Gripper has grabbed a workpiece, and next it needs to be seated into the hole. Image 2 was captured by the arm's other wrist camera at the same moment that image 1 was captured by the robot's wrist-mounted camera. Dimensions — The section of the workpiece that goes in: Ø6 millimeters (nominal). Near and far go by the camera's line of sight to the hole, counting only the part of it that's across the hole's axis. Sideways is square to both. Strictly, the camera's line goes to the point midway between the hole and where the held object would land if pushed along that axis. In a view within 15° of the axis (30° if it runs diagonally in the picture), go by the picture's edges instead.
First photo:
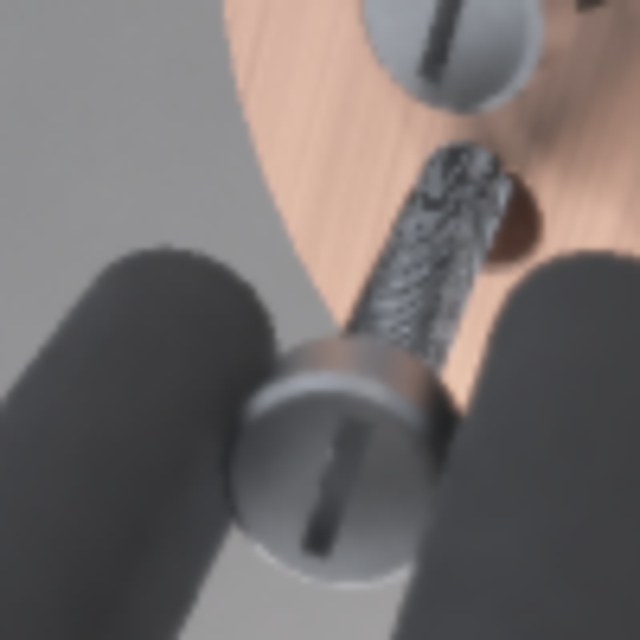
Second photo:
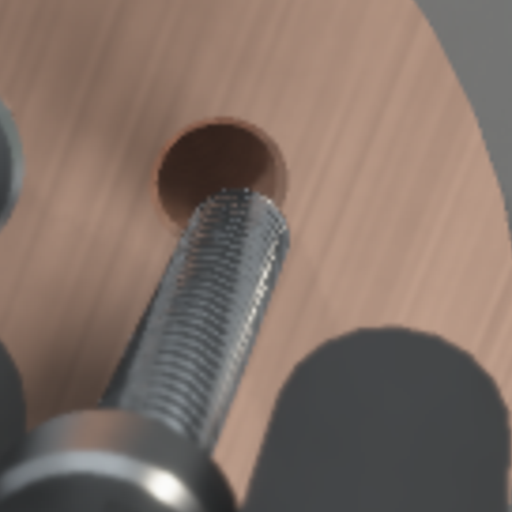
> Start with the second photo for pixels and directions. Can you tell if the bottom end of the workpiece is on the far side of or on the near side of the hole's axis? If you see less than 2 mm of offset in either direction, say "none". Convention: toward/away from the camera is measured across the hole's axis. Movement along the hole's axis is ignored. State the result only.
Far side
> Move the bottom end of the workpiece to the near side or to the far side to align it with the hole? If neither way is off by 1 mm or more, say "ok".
Near side
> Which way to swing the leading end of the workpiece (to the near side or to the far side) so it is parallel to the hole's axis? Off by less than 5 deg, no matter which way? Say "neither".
Near side
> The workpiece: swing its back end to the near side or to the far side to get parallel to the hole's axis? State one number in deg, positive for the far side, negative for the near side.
9
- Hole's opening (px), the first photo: (488, 217)
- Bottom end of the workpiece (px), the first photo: (464, 180)
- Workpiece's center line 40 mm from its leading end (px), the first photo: (352, 448)
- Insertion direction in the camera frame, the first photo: [0.32, -0.32, 0.89]
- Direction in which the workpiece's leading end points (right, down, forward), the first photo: [0.00, -0.33, 0.94]
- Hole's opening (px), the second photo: (219, 184)
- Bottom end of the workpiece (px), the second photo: (239, 234)
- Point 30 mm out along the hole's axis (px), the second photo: (331, 377)
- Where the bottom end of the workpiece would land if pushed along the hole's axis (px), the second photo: (236, 229)
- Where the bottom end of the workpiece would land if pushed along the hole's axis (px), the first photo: (471, 176)
